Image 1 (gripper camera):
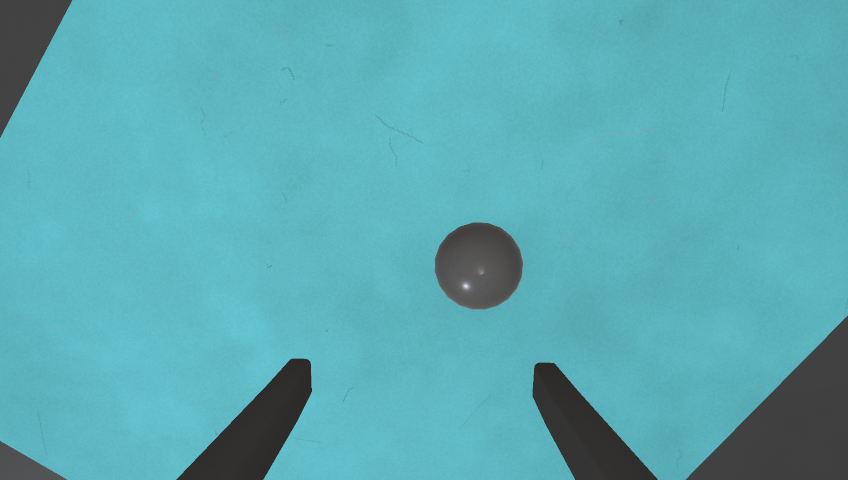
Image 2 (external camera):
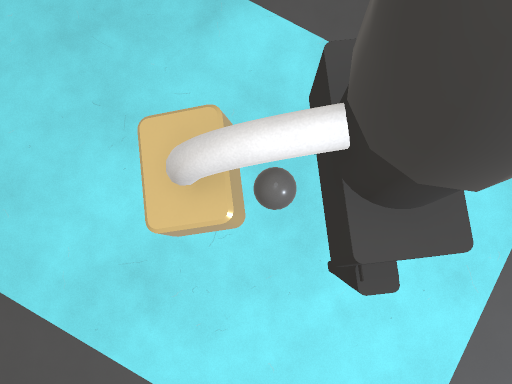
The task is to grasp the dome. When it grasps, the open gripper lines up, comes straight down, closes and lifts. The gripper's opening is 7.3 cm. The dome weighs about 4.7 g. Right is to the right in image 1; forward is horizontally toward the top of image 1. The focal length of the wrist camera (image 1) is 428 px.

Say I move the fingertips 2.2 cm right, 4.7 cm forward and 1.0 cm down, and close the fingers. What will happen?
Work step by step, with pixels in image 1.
Open fingertips: [376, 231] and [598, 234]
Their height above the table: 0.9 cm
Way in: clear.
The fingers overlap it by 0.5 cm from their tips.
They meet a corner or a slope.
That's too steep for friction to hold.
Answer: It slips out of the fingers as they lift.
